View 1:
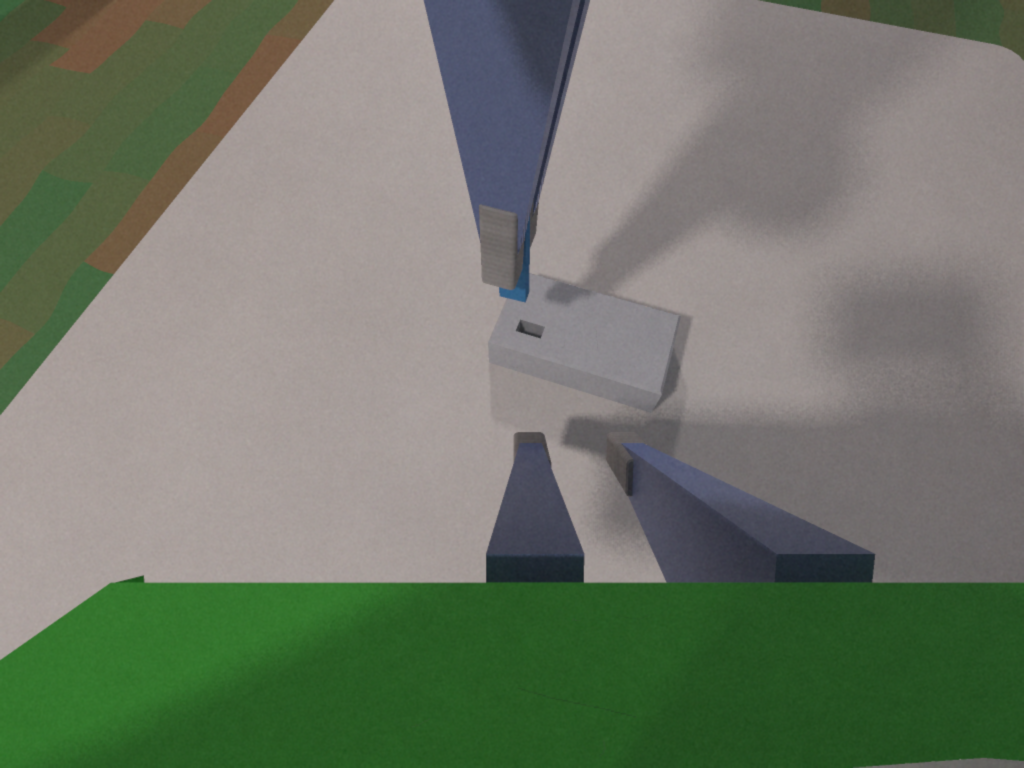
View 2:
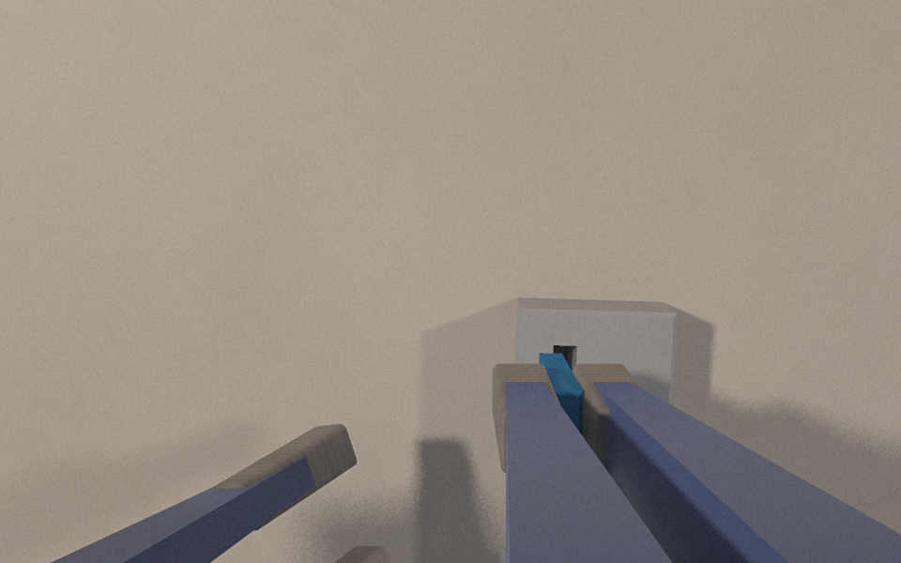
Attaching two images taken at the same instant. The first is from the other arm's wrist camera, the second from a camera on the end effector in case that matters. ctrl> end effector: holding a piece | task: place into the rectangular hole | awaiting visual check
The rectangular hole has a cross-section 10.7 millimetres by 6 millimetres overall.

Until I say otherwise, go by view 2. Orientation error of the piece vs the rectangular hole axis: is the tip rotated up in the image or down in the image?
down
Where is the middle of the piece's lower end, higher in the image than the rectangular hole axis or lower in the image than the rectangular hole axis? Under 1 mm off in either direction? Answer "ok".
higher
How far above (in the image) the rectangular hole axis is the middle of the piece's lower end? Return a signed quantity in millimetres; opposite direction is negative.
+5
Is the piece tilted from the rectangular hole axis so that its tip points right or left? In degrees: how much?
right, 1 degree
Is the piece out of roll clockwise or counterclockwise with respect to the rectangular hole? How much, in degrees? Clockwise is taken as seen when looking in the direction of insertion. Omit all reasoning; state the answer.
counterclockwise, 2 degrees
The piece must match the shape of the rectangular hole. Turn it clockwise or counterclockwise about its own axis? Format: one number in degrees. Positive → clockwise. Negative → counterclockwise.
+2
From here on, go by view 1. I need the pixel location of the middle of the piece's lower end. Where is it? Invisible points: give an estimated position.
(514, 295)
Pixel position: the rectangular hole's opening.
(530, 328)
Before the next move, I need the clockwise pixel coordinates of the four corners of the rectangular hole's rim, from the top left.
(520, 319), (545, 326), (540, 338), (515, 331)
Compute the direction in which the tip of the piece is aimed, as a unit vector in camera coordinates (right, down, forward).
[0.02, 0.45, 0.89]
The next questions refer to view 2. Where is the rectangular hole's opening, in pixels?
(564, 366)
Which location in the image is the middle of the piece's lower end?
(550, 374)
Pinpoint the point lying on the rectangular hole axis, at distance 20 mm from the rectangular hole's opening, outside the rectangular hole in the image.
(574, 386)
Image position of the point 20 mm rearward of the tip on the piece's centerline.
(558, 394)
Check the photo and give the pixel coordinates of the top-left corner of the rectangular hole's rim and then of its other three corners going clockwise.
(553, 345), (577, 346), (575, 388), (551, 387)
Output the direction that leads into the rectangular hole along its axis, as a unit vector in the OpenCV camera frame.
[0.00, -0.14, 0.99]
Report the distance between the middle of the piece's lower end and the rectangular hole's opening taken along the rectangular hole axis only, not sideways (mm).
30 mm
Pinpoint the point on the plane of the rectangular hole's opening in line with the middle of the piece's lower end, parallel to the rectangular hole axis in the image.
(538, 346)
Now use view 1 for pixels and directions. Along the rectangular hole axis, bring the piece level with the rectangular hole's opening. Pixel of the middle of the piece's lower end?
(513, 338)
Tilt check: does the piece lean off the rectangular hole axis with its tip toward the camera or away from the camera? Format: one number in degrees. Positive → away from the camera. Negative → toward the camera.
0
